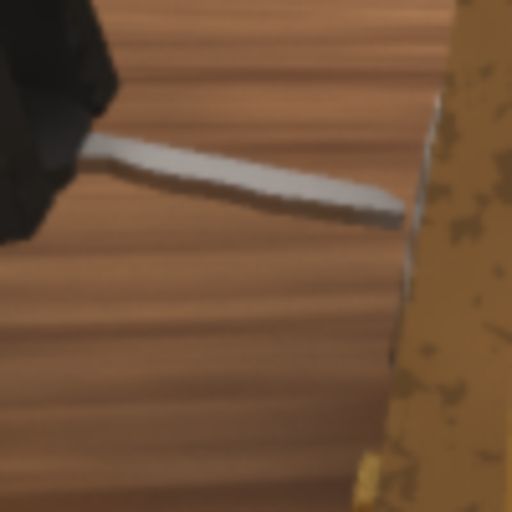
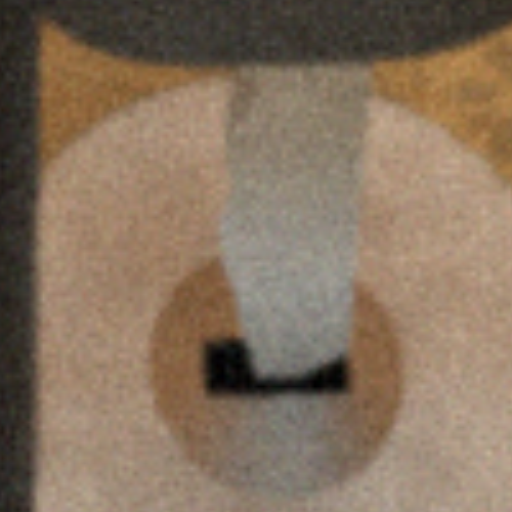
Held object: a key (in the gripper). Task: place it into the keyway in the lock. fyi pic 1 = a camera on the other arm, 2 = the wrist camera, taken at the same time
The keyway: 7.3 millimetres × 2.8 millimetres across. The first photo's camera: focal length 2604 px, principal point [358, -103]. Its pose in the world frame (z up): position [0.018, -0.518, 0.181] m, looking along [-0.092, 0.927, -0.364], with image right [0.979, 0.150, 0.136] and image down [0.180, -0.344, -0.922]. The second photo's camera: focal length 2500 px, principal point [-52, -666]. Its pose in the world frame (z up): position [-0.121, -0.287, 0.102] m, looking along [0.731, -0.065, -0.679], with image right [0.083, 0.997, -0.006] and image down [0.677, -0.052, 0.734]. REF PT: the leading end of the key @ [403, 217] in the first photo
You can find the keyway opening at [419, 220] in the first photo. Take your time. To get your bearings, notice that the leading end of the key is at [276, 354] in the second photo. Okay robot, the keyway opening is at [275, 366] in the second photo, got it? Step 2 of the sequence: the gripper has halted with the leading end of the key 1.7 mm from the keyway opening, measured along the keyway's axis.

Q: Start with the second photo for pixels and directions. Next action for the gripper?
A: It's lined up and straight, so guide it straight in.
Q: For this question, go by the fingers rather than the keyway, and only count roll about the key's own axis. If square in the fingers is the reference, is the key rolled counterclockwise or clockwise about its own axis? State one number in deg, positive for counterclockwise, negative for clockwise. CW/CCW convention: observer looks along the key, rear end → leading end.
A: 0
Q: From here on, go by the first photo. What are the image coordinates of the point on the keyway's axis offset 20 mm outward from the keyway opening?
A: [228, 183]
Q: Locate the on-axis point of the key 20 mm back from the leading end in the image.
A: [213, 180]
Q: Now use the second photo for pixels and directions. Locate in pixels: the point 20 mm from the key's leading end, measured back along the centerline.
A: [281, 179]
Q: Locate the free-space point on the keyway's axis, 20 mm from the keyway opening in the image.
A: [281, 196]
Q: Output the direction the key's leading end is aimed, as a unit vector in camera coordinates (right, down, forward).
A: [0.08, 0.68, 0.73]
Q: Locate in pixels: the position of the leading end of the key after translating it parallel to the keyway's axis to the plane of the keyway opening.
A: [275, 366]
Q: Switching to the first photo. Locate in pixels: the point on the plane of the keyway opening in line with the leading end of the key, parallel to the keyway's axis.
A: [419, 220]
